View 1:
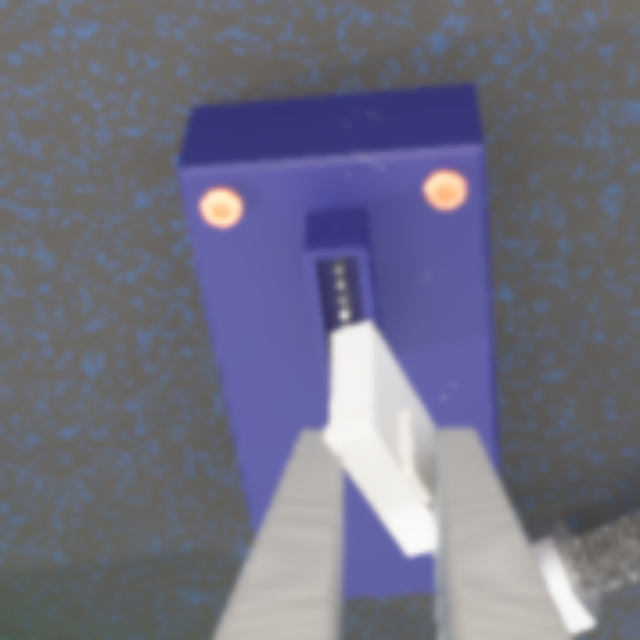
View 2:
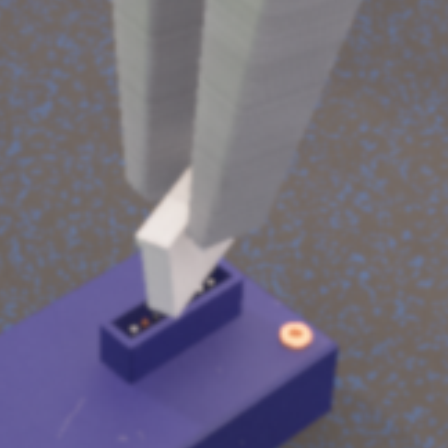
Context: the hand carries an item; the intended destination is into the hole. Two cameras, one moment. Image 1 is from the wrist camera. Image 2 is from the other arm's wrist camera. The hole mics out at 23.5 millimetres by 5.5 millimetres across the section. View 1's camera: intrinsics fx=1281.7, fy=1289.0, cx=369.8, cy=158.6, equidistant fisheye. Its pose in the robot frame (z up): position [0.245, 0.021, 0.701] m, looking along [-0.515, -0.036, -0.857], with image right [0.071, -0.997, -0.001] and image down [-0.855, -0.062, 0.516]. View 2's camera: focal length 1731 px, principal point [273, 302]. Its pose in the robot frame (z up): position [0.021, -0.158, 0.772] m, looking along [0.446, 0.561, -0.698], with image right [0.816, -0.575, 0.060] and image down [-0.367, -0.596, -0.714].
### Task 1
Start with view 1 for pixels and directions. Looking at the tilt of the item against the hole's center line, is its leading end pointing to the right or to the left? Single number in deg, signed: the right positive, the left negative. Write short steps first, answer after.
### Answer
Leading end at [388, 384]
10 mm back along its center line: [390, 446]
If it were straight, that would be at [389, 439]
The difference has a component of 0.8 px to the right
At about 8.34 px/mm, that's 0.8 / 8.34 = 0.1 mm
Its tail end leans asin(0.1 / 10) = 1° that way, so its leading end points to the left
=> -1
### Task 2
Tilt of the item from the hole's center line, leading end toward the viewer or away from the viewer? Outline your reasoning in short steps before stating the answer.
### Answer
Leading end at [388, 384]
10 mm back along its center line: [390, 446]
If it were straight, that would be at [389, 439]
The difference has a component of 6.9 px away from the viewer
At about 6.02 px/mm, that's 6.9 / 6.02 = 1.1 mm
Its tail end leans asin(1.1 / 10) = 6° that way, so its leading end points toward the viewer
=> Toward
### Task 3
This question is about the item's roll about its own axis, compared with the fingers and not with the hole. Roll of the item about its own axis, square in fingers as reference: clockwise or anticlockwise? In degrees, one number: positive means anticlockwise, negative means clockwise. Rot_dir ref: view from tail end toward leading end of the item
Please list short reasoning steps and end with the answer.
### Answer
Across its leading end, its midline runs from [370, 390] to [407, 379]
Square in the fingers, that would run from [368, 384] to [408, 384]
So it's rolled about 23° anticlockwise
=> 23
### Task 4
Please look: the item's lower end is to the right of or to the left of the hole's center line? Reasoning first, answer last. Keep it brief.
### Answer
Leading end at [388, 384], hole at [345, 329]
Gap along the axis ≈ 11.7 mm
Pushed straight in, it lands at [387, 326]
Its miss has a component of 42.6 px to the right
Scale that way ≈ 7.52 px/mm
Offset = 42.6 / 7.52 = 5.7 mm
=> Right
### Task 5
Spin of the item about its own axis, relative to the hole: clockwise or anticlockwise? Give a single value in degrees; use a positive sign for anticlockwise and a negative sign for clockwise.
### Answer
18
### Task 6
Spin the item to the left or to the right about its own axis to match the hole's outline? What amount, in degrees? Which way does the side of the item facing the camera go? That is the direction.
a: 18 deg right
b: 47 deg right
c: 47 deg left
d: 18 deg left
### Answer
a
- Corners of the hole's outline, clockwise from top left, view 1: [314, 259], [357, 256], [373, 394], [334, 396]
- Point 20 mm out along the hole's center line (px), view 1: [342, 432]
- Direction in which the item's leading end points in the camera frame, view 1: [-0.01, -0.61, 0.79]
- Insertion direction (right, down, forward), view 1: [0.00, -0.52, 0.86]
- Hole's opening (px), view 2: [172, 298]
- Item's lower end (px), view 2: [197, 265]
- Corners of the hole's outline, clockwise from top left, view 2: [109, 322], [212, 259], [234, 276], [131, 339]
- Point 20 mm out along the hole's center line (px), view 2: [175, 210]
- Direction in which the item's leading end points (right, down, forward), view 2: [0.02, 0.66, 0.75]
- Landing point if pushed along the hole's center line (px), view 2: [195, 316]
